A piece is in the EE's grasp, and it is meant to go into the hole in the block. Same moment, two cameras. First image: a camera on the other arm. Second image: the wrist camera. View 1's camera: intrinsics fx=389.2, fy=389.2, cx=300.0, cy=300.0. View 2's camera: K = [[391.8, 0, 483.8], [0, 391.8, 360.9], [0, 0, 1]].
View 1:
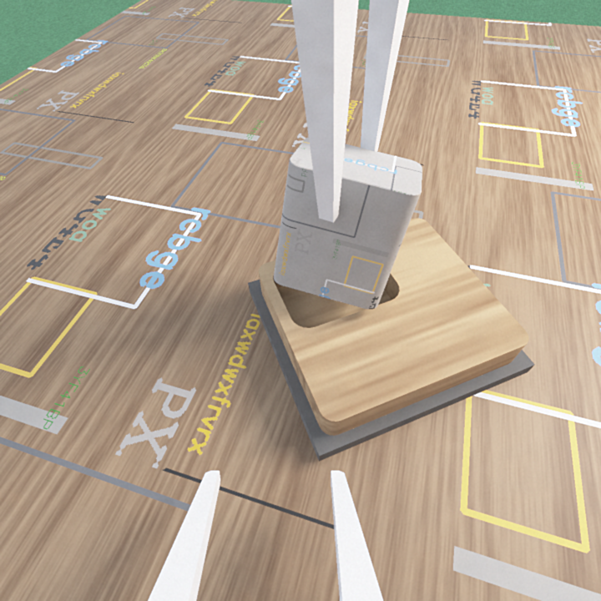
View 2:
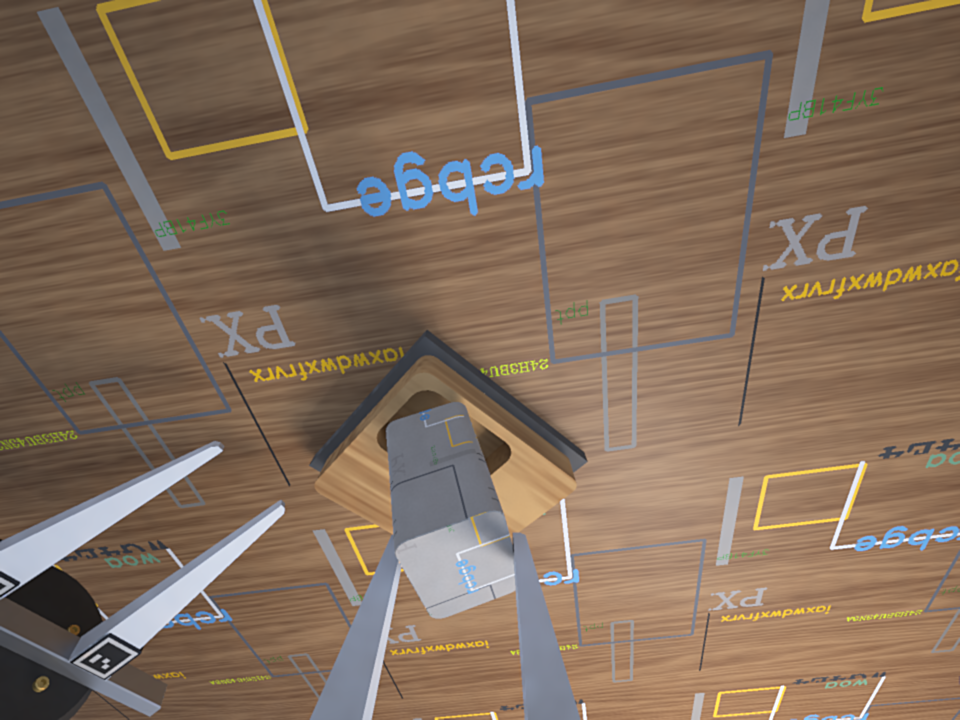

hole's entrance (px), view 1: (335, 282)
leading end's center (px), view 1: (330, 275)
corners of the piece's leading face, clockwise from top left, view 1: (290, 243), (383, 269), (376, 312), (270, 282)
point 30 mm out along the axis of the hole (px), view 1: (338, 235)
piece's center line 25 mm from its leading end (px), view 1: (342, 228)
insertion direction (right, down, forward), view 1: [0.02, 0.61, 0.79]
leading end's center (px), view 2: (438, 452)
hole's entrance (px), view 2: (444, 446)
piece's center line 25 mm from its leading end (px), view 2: (448, 498)
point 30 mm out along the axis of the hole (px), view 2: (438, 498)
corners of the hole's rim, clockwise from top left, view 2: (424, 382), (519, 451), (462, 499), (369, 440)
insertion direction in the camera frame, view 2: [-0.01, -0.46, 0.89]
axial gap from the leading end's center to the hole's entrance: 6 mm
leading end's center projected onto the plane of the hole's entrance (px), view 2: (439, 442)
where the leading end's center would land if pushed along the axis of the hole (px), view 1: (329, 284)

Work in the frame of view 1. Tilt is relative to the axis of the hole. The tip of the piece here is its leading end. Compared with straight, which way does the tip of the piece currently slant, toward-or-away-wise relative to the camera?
Toward the camera

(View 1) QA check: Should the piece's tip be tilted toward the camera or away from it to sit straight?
The tip should be tilted 12° away from the camera.

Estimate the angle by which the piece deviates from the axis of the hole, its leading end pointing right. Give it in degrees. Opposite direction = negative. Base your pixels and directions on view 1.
-9

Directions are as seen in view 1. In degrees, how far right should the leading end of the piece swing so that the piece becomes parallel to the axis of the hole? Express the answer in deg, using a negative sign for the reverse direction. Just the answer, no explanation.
+9

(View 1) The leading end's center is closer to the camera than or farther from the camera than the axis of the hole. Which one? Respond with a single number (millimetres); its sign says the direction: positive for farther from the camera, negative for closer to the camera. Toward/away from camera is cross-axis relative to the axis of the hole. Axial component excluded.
-1

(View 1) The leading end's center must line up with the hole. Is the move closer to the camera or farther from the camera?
farther

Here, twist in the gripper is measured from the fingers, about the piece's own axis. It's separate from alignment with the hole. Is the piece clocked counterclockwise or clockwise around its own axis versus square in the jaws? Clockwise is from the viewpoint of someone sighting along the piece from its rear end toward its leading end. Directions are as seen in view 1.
counterclockwise

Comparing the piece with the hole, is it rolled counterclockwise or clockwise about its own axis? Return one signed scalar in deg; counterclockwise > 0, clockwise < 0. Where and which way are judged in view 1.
-37
